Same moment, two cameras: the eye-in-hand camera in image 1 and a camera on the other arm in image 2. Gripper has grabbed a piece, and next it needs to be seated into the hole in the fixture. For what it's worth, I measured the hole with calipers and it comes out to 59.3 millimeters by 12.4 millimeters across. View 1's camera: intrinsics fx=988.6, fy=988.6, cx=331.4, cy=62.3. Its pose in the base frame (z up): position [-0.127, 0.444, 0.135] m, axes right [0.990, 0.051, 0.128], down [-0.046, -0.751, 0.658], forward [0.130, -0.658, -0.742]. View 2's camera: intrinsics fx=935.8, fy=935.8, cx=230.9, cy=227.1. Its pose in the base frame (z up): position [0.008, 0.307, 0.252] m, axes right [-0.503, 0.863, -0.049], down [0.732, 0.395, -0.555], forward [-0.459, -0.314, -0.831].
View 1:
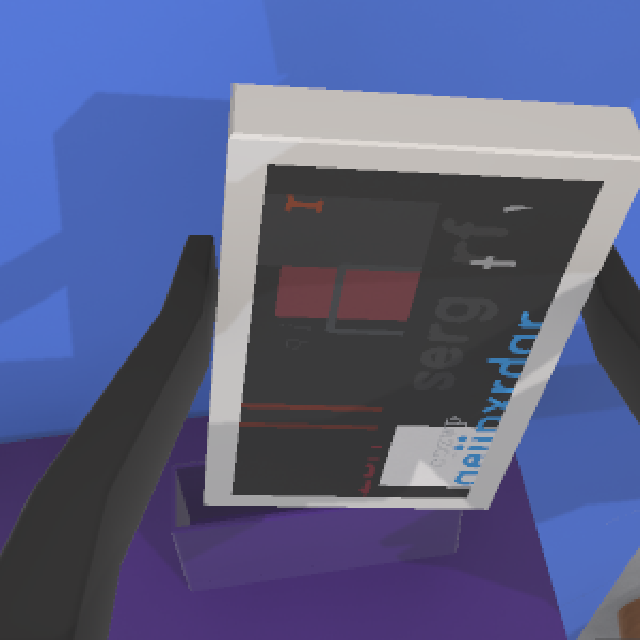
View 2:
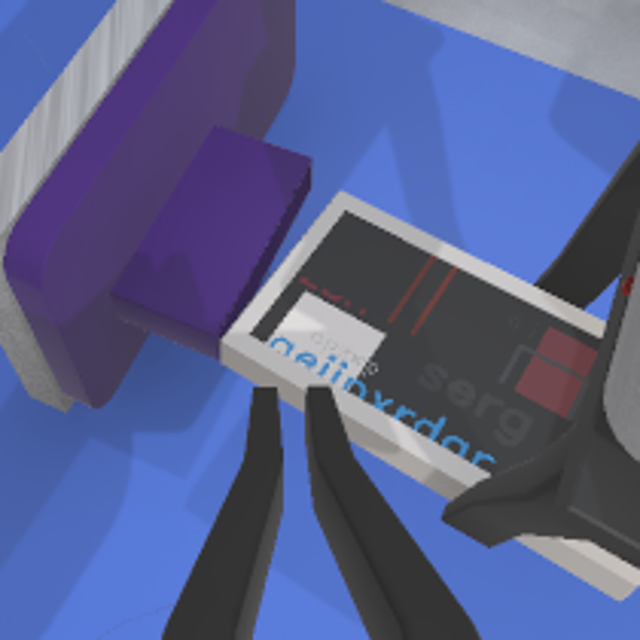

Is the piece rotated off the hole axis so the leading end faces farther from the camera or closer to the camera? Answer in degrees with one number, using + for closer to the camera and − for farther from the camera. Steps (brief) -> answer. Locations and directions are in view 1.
Leading end at (346,482)
50 mm back along its center line: (382,342)
If it were straight, that would be at (341,347)
The difference has a component of 3.3 px farther from the camera
At about 5.12 px/mm, that's 3.3 / 5.12 = 0.6 mm
Its tail end leans asin(0.6 / 50) = 1° that way, so its leading end points closer to the camera
=> 1

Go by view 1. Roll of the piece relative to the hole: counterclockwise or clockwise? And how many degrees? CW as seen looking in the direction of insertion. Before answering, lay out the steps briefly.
Across its leading end, its midline runs from (207,479) to (480,484)
Matched to the hole, that would run from (207,492) to (478,473)
So it's rolled about 5° clockwise
=> 5 degrees clockwise

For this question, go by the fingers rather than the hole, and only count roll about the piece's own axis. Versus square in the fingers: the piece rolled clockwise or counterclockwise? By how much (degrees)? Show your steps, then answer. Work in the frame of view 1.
Across its leading end, its midline runs from (207,479) to (480,484)
Square in the fingers, that would run from (207,476) to (481,488)
So it's rolled about 1° counterclockwise
=> 1 degree counterclockwise

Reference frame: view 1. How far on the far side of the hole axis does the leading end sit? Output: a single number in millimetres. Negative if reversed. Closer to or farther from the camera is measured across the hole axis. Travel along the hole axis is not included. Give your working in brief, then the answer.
View 1: leading end at (346,482), hole at (315,478)
View 2: leading end at (282,272), hole at (268,255)
Let g be the gap along the axis, d the offset away from view 1's camera, and s the offset to the right in view 1
s ≈ 6.3 mm
In view 1 it looks -1.4 mm out along the axis: 0.43 g + 0.9 d - 0.03 s = -1.4
In view 2 it looks 4.8 mm out along the axis: 0.97 g + 0.19 d - 0.13 s = 4.8
Solving: g = 6.7 mm, d = -4.5 mm
=> -4.5

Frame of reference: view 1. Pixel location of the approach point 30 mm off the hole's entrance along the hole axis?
(309,405)

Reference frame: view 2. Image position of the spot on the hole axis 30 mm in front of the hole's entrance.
(372,295)

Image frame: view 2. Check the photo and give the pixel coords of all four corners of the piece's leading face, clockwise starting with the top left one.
(338,191), (334,214), (220,359), (220,339)

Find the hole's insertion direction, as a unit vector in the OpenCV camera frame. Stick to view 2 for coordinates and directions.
[-0.90, -0.34, 0.28]

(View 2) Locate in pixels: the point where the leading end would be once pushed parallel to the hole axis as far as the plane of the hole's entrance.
(258,263)

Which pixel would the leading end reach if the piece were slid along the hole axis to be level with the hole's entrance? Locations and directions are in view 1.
(346,497)

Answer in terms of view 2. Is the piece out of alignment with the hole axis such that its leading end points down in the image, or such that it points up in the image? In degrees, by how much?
7 degrees up

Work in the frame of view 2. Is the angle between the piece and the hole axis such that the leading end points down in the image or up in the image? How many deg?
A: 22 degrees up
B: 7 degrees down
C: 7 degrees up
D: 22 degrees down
C
